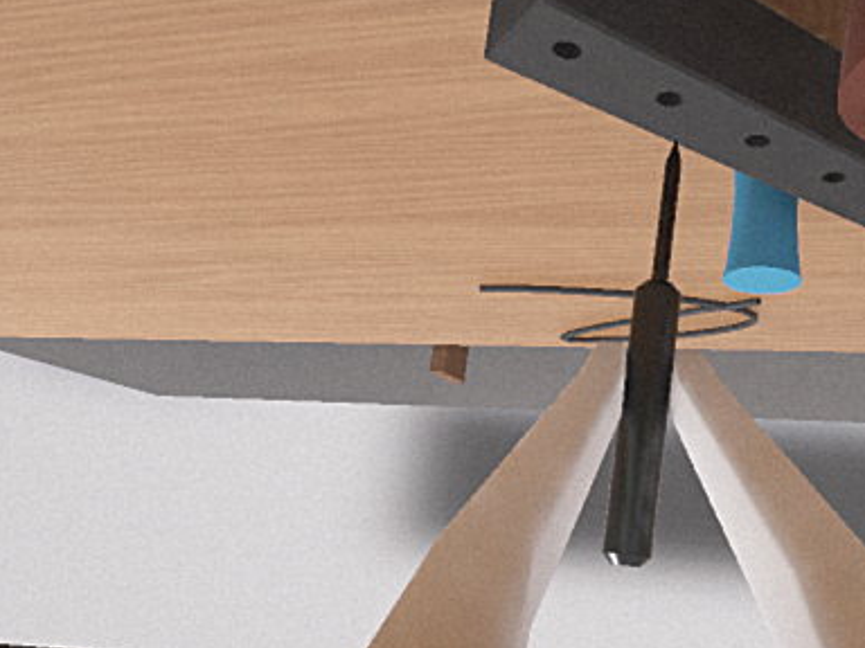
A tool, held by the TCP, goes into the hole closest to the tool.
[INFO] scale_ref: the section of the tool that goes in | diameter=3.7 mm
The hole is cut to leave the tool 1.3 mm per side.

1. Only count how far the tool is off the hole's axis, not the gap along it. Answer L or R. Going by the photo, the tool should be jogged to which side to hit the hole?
L
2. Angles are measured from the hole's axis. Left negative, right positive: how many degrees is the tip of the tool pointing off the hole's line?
2.2°
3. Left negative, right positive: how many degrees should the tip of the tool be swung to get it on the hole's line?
-2.2°
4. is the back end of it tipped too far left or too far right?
left
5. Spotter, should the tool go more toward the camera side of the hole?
No
